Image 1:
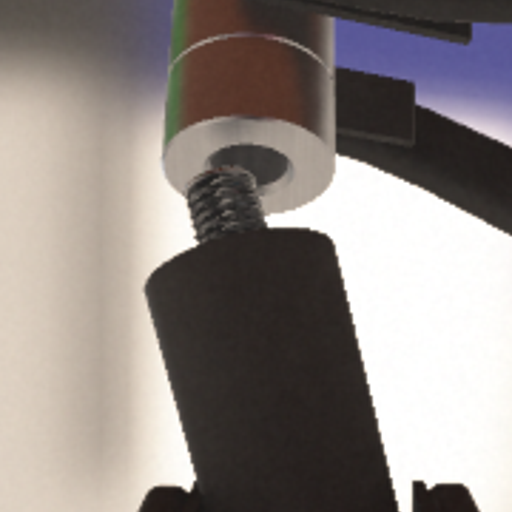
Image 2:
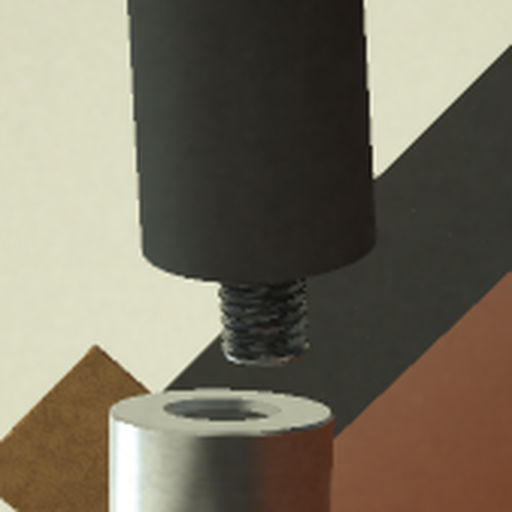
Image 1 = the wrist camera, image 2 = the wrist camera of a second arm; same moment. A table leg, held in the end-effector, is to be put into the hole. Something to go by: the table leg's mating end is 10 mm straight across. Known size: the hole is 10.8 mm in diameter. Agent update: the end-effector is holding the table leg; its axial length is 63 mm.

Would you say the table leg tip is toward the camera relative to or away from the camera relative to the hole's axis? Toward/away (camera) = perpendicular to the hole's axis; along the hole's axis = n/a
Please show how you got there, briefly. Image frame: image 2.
Image 2: tip at [265, 349], hole at [222, 408]
Image 1: tip at [218, 183], hole at [249, 171]
Let g be the gap along the axis, d the offset away from image 2's camera, and s the offset to the right in image 2
s ≈ 4.7 mm
In image 2 it looks 6.8 mm out along the axis: 0.98 g + 0.19 d = 6.8
In image 1 it looks -4.0 mm across the axis (right is positive): -0.98 d + 0.19 s = -4.0
Solving: g = 6.0 mm, d = 5.0 mm
So: away
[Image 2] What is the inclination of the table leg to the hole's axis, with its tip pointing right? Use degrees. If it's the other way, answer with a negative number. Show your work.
Tip at [265, 349]
30 mm back along its center line: [250, 82]
If it were straight, that would be at [272, 76]
The difference has a component of 22.4 px left
At about 9.49 px/mm, that's 22.4 / 9.49 = 2.4 mm
Its rear end leans asin(2.4 / 30) = 5° that way, so its tip points right
So: 5
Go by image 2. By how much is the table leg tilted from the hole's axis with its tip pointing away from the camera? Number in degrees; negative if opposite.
16
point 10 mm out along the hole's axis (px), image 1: [247, 231]
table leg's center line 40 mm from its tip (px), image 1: [292, 469]
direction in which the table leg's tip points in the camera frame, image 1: [-0.27, -0.91, 0.32]
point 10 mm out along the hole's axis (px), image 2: [224, 318]
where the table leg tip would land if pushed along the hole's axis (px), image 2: [264, 401]
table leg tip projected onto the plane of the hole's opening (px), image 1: [220, 146]
